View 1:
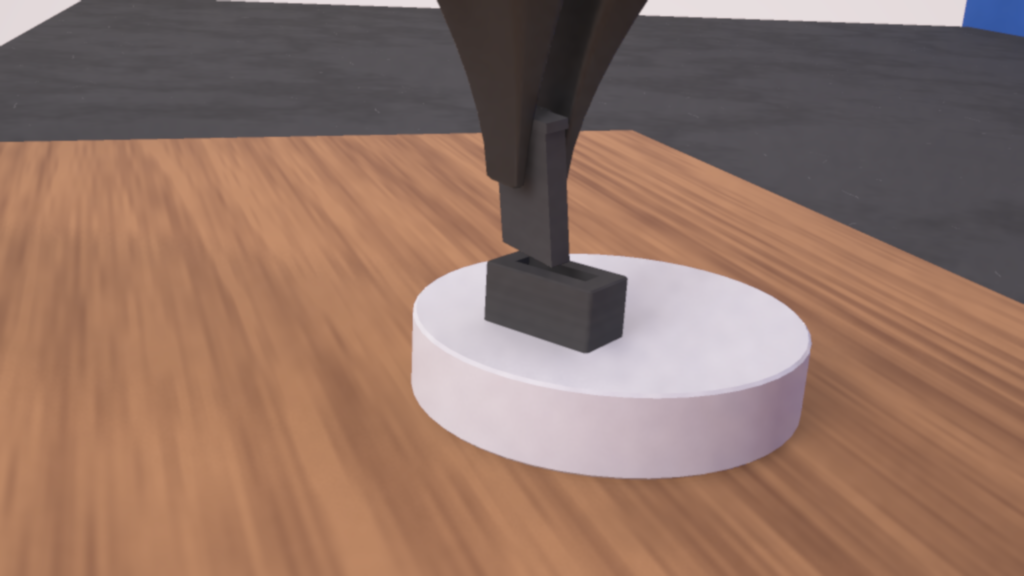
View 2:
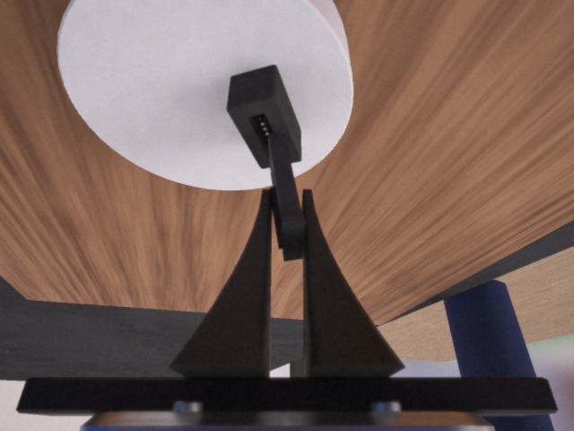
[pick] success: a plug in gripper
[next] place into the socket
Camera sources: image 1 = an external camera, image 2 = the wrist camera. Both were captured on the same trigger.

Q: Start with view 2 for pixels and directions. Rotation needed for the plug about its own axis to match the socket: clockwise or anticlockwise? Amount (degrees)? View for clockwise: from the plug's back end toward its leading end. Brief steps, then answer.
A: Across its leading end, its midline runs from (269, 155) to (284, 153)
Matched to the socket, that would run from (269, 156) to (284, 151)
So it's rolled about 17° clockwise
So: 17° anticlockwise
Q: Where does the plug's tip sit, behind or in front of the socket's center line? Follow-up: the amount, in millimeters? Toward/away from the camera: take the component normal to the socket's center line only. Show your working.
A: View 2: leading end at (276, 154), socket at (267, 137)
View 1: leading end at (535, 252), socket at (556, 268)
Let g be the gap along the axis, d the offset away from view 2's camera, and s the offset to the right in view 2
s ≈ 2.9 mm
In view 2 it looks 4.4 mm out along the axis: 0.72 g + 0.69 d - 0.01 s = 4.4
In view 1 it looks 2.9 mm out along the axis: 0.95 g + 0.25 d - 0.18 s = 2.9
Solving: g = 2.6 mm, d = 3.7 mm
So: 3.7 mm behind
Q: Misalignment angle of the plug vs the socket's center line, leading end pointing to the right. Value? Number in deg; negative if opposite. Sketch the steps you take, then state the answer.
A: Leading end at (276, 154)
20 mm back along its center line: (287, 211)
If it were straight, that would be at (275, 213)
The difference has a component of 11.8 px to the right
At about 3.89 px/mm, that's 11.8 / 3.89 = 3.0 mm
Its back end leans asin(3.0 / 20) = 9° that way, so its leading end points to the left
So: -9
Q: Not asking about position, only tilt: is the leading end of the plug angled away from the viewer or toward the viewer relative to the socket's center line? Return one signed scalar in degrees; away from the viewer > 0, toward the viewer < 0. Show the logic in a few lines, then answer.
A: Leading end at (276, 154)
20 mm back along its center line: (287, 211)
If it were straight, that would be at (275, 213)
The difference has a component of 1.6 px toward the viewer
At about 2.07 px/mm, that's 1.6 / 2.07 = 0.8 mm
Its back end leans asin(0.8 / 20) = 2° that way, so its leading end points away from the viewer
So: 2
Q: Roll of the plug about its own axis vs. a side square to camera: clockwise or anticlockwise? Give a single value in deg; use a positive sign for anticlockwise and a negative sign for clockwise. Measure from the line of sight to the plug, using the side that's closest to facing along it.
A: -6
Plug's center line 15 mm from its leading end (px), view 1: (531, 182)
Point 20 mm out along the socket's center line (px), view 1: (563, 171)
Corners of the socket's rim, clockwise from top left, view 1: (514, 261), (529, 256), (599, 275), (585, 281)
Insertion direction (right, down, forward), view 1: [-0.05, 0.94, 0.33]
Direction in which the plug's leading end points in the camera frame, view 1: [0.06, 0.90, 0.43]
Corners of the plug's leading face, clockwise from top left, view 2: (267, 133), (284, 131), (284, 172), (270, 174)
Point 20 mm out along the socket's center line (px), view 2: (264, 196)
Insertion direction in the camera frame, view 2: [0.00, -0.85, 0.52]
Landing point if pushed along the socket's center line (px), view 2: (277, 147)
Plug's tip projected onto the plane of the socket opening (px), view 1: (534, 264)
